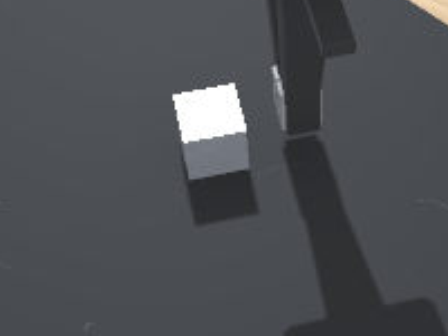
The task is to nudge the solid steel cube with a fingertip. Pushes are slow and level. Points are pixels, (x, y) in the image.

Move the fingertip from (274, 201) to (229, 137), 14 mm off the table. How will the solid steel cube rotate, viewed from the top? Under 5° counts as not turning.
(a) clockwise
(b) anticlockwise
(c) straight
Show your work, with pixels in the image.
In the image, it goes mostly up.
The center of mass is at (211, 131).
The push's line passes right of the center of mass.
Pushing up, right of the center of mass, turns it counterclockwise.
Answer: b
